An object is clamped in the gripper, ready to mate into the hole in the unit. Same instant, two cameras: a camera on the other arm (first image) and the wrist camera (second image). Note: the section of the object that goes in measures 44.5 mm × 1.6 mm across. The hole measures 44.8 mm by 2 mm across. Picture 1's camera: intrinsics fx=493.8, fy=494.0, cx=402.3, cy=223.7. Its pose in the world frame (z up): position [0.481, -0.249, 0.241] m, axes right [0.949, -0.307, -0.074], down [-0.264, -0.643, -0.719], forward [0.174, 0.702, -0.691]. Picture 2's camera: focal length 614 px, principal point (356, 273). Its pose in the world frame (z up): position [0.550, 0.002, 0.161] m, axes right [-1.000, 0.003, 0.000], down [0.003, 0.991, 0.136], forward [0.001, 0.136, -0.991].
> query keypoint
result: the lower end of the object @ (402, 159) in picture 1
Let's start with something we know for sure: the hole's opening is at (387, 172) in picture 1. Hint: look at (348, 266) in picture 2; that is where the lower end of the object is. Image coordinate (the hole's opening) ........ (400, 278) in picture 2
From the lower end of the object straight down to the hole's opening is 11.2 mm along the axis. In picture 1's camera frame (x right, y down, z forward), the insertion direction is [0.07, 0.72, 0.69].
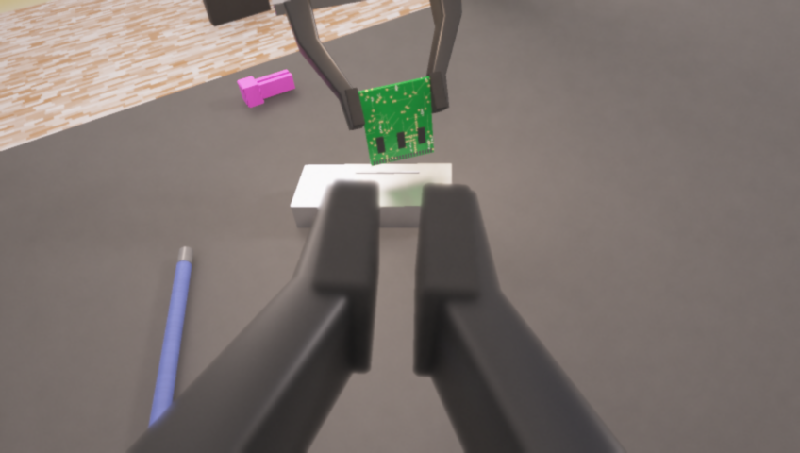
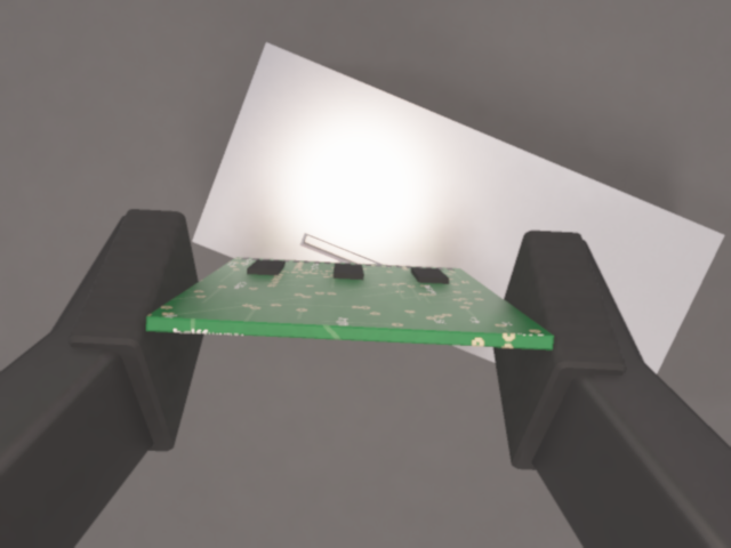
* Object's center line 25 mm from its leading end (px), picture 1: (399, 127)
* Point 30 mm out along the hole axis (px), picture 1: (382, 136)
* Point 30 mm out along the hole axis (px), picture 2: (412, 303)
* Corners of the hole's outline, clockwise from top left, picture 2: (305, 235), (495, 312), (492, 320), (302, 243)
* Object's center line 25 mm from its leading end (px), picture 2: (349, 287)
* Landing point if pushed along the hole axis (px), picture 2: (349, 260)
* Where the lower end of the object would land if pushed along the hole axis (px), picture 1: (403, 172)
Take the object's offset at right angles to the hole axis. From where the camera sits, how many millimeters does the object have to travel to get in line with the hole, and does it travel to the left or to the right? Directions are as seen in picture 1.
11.6 mm, to the left
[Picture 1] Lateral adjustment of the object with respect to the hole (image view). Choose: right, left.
Left
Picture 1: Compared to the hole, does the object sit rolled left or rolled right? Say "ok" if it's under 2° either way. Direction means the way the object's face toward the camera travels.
Right
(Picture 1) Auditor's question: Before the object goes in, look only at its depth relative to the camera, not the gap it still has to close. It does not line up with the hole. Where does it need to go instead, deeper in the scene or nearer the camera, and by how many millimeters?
Deeper in the scene, 1.4 mm
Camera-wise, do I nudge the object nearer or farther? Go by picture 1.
farther
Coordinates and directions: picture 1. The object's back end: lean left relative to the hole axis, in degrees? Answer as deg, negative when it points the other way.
1
